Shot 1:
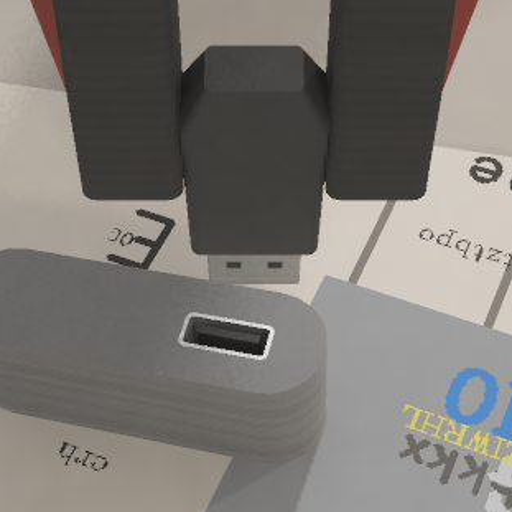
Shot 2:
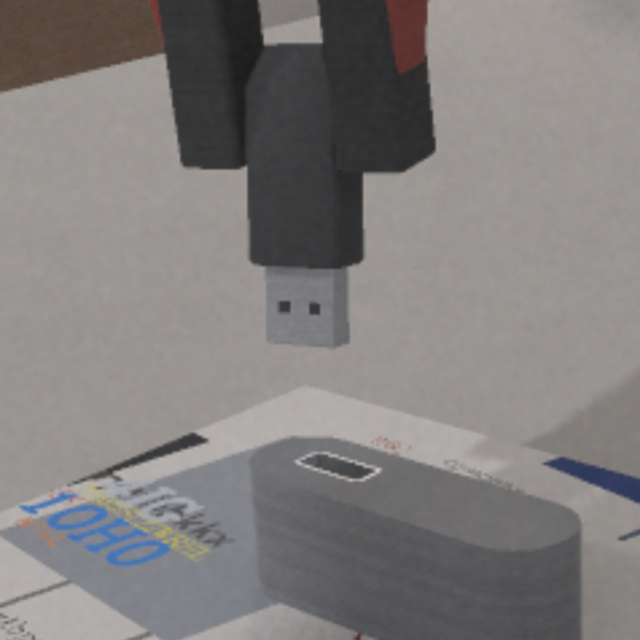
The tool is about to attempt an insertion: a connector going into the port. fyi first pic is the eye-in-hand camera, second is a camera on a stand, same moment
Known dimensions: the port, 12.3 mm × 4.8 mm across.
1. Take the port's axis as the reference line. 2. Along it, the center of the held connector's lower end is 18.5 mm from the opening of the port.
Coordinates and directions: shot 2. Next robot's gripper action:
Swing the connector's top 3 deg to the left and 10 deg toward the viewer, pivoting on its tip. Twist it 14 deg clockwise, as seen from its top. Shift the connector 3.4 mm to the right and 4.3 mm toward the viewer. Then push it straight in.
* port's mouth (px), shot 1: [226, 335]
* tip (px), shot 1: [254, 269]
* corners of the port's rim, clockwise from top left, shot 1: [190, 315], [270, 329], [262, 356], [181, 341]
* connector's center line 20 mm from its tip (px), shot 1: [254, 192]
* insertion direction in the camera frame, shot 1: [0.05, 0.60, 0.80]
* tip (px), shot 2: [307, 343]
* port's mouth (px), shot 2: [337, 466]
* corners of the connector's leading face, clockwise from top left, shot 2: [265, 343], [281, 338], [350, 344], [335, 348]
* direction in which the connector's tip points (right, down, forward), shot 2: [0.02, 0.98, 0.21]
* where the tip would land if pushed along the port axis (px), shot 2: [315, 457]
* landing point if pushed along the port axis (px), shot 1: [260, 346]
